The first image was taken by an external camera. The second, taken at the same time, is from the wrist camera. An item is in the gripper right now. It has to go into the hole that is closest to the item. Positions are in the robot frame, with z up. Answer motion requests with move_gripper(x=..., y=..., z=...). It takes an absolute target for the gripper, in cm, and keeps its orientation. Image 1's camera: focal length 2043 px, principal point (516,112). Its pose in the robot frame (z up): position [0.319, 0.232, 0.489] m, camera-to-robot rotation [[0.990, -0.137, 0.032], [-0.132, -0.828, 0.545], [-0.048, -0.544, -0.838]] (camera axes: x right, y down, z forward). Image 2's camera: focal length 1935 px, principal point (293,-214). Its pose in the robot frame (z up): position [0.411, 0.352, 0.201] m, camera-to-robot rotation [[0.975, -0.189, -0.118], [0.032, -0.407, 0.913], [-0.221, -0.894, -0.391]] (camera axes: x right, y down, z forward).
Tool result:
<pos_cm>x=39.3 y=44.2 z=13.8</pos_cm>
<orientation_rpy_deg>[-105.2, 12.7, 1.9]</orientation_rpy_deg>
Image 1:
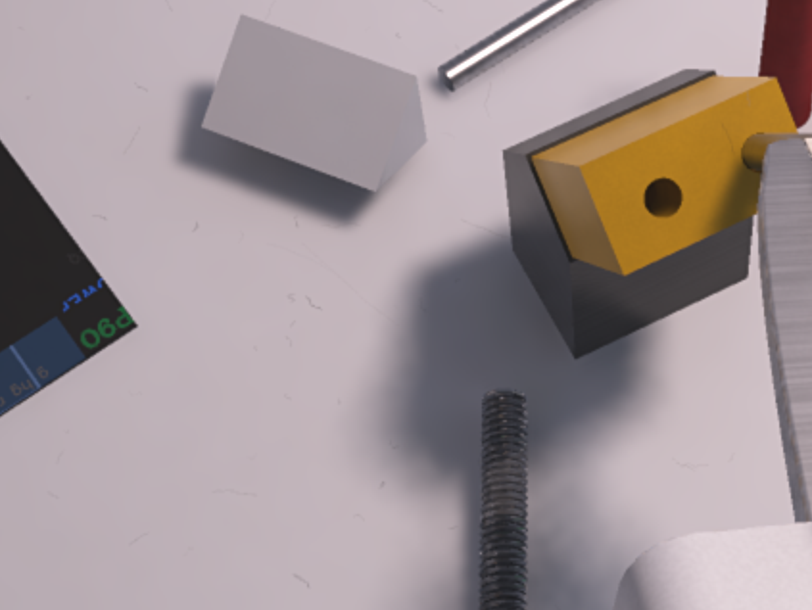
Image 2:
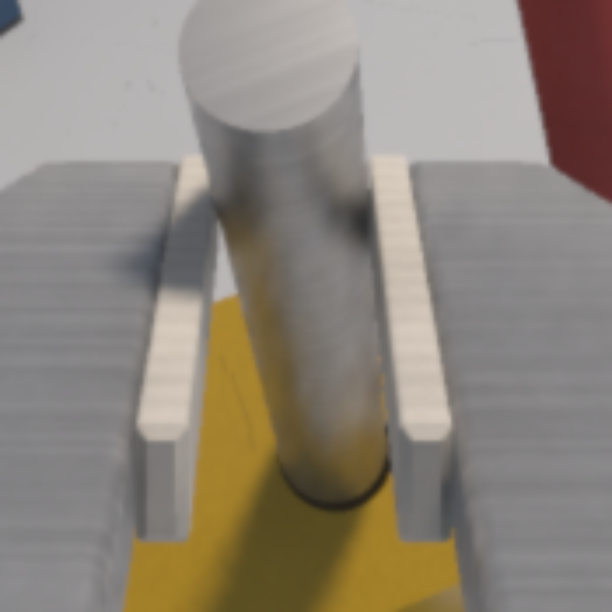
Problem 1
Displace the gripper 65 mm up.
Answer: move_gripper(x=39.3, y=44.2, z=20.3)
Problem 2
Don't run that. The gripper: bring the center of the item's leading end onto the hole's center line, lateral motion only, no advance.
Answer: move_gripper(x=39.3, y=44.2, z=13.8)
